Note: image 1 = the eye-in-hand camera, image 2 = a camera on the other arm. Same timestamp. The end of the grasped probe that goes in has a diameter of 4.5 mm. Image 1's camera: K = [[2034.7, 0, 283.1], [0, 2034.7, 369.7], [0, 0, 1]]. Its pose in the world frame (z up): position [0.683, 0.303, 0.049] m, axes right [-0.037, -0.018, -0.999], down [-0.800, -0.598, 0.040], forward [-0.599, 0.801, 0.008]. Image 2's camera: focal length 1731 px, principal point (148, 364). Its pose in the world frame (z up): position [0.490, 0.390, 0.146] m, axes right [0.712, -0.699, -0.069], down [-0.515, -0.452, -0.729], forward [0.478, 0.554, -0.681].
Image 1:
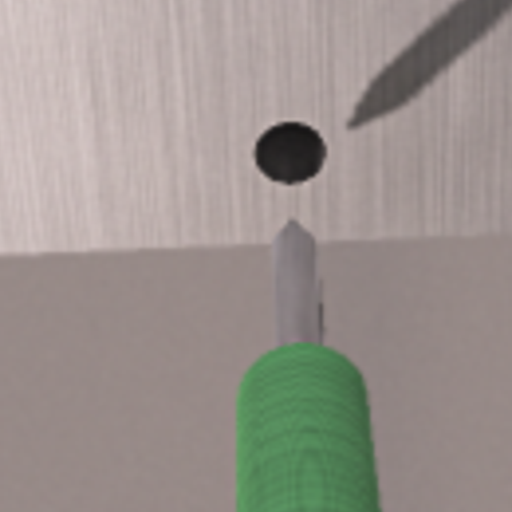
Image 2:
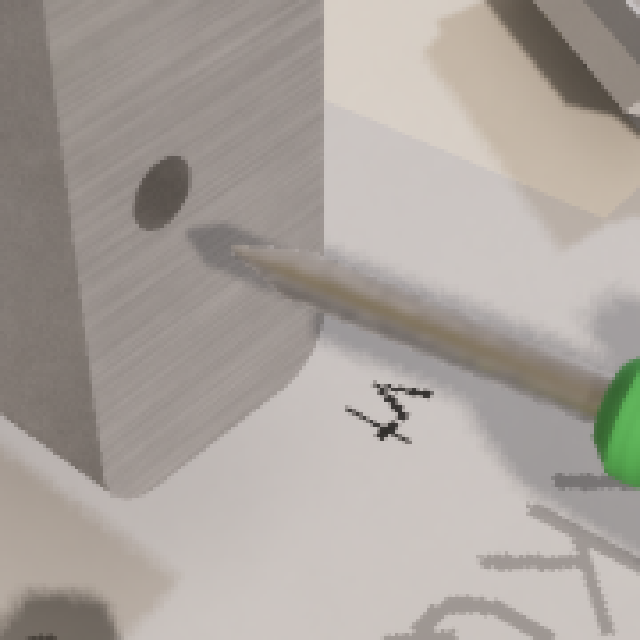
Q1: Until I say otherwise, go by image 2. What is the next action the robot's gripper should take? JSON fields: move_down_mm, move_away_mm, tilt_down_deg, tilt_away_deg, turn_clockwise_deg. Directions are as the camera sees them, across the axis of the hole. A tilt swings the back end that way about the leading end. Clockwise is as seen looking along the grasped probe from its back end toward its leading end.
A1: {"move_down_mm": -1.2, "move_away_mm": 1.1, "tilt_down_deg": 7, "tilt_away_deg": -6, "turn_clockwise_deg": 0}
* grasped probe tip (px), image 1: (292, 221)
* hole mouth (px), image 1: (290, 153)
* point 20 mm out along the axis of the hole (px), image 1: (294, 260)
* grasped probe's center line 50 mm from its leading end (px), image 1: (306, 474)
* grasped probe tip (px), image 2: (233, 248)
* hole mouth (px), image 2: (162, 193)
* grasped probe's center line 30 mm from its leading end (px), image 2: (543, 374)
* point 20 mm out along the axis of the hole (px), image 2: (326, 286)
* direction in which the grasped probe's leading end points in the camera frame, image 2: [-0.81, -0.37, 0.46]
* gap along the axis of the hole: 10.5 mm
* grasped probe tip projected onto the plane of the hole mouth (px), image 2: (150, 201)
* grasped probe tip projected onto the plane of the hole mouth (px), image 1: (290, 166)
